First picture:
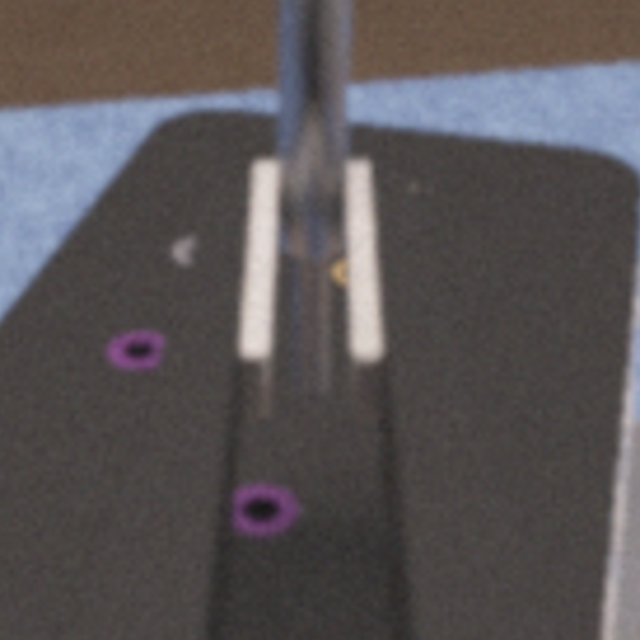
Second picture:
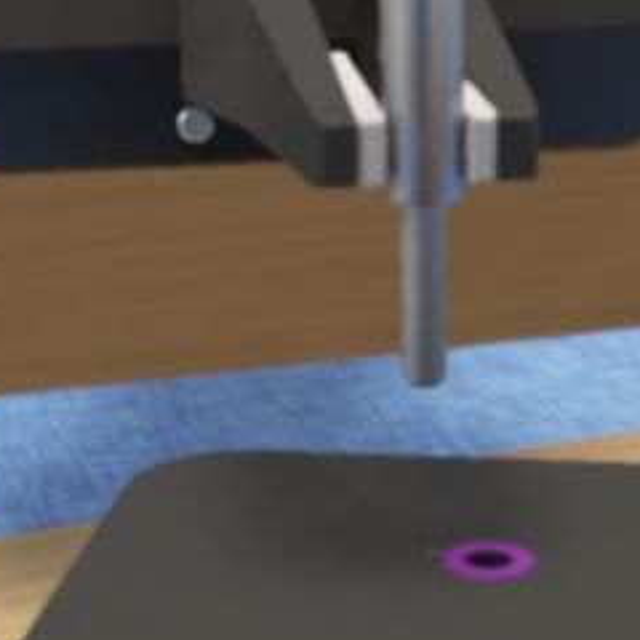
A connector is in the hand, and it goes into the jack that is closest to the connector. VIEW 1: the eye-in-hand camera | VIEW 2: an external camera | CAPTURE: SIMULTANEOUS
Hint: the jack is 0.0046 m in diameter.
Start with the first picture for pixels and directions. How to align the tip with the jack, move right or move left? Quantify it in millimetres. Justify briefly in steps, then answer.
Tip at (309, 392), jack at (260, 509)
Gap along the axis ≈ 16.9 mm
Pushed straight in, it lands at (308, 523)
Its miss has a component of 48.1 px right
Scale that way ≈ 8.79 px/mm
Offset = 48.1 / 8.79 = 5.5 mm
Answer: Left, 5.5 mm
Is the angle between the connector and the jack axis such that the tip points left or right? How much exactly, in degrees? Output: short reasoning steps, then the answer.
Tip at (309, 392)
30 mm back along its center line: (312, 137)
If it were straight, that would be at (311, 140)
The difference has a component of 0.9 px right
At about 9.5 px/mm, that's 0.9 / 9.5 = 0.1 mm
Its back end leans asin(0.1 / 30) = 0° that way
Answer: 0 degrees
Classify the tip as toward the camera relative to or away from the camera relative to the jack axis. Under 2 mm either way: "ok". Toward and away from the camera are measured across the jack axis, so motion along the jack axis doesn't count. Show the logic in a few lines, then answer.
The first picture: tip at (309, 392), jack at (260, 509)
The second picture: tip at (424, 383), jack at (488, 560)
Let g be the gap along the axis, d the offset away from the first picture's camera, and s the offset to the right in the first picture
s ≈ 5.5 mm
In the first picture it looks 11.9 mm out along the axis: 0.8 g + 0.6 d - 0.01 s = 11.9
In the second picture it looks 16.2 mm out along the axis: 0.93 g - 0.37 d - 0.07 s = 16.2
Solving: g = 16.8 mm, d = -2.5 mm
Answer: Toward
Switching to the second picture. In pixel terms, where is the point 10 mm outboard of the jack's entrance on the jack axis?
(488, 458)
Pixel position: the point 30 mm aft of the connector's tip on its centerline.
(422, 63)
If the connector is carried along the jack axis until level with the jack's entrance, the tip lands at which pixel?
(426, 553)
